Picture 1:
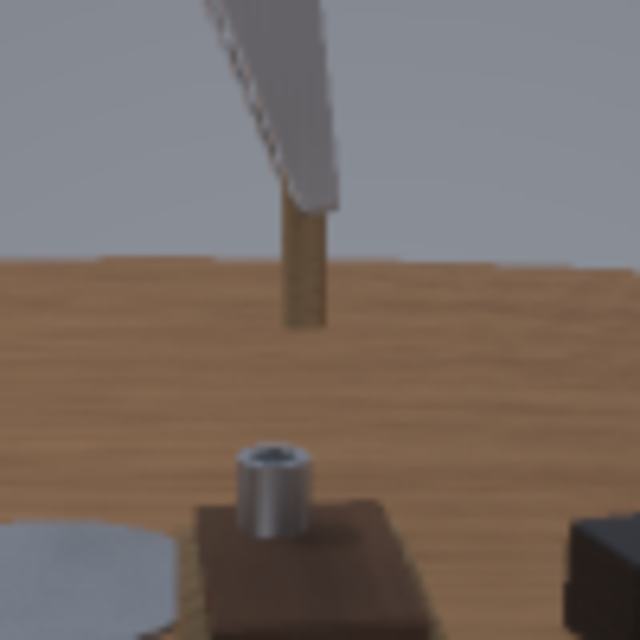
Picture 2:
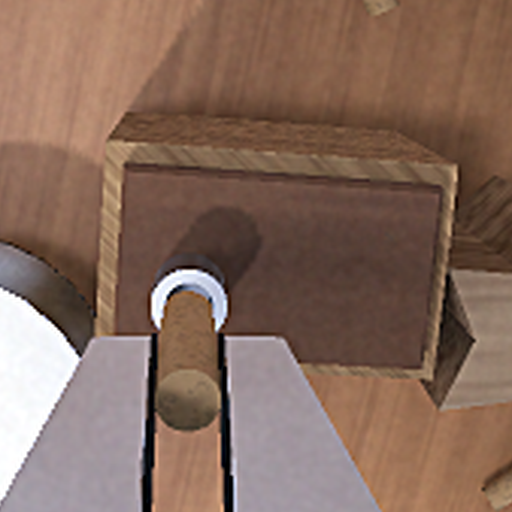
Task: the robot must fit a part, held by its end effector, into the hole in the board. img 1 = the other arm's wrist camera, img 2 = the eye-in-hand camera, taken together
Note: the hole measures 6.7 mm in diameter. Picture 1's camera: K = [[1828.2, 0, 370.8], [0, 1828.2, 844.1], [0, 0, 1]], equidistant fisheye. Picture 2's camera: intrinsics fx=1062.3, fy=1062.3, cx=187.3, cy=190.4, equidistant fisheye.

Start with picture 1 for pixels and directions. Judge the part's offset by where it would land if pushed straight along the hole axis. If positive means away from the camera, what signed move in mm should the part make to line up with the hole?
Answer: -0.8 mm
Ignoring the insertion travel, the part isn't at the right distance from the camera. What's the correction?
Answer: Bring it closer to the camera.
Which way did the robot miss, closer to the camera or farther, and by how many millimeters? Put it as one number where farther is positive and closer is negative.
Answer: +0.8 mm
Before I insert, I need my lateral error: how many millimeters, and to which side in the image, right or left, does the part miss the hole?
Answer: 3.9 mm, right
